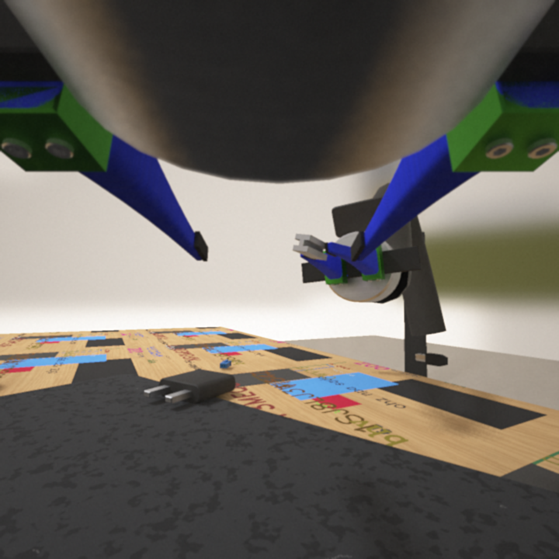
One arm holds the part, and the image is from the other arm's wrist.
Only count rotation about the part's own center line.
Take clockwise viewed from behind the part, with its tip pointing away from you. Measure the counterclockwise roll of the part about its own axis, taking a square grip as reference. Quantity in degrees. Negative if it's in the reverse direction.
+16
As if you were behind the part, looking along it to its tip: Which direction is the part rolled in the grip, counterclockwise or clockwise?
Counterclockwise
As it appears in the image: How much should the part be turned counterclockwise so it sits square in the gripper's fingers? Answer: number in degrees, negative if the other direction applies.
+16
